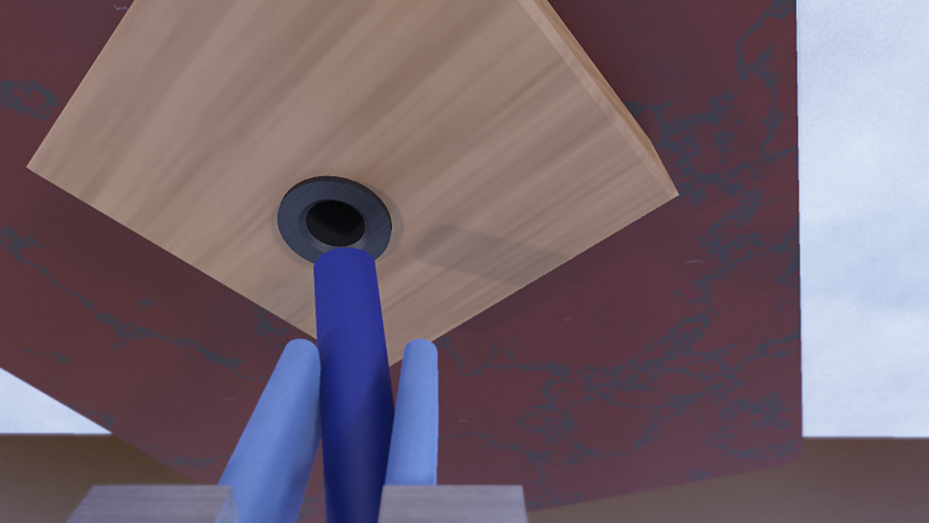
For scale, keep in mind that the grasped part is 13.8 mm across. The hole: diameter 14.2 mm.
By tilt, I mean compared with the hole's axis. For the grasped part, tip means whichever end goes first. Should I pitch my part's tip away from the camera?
Yes.
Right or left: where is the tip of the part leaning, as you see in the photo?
left
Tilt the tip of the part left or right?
Right
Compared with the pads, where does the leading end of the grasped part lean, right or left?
left
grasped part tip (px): (344, 267)
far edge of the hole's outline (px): (330, 249)
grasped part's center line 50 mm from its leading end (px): (366, 498)
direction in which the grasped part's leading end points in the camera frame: [-0.19, -0.79, 0.58]
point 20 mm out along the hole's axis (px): (319, 287)
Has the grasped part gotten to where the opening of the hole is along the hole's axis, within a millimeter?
no
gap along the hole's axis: 12 mm
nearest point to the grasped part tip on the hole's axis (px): (326, 261)
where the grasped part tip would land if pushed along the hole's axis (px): (351, 233)
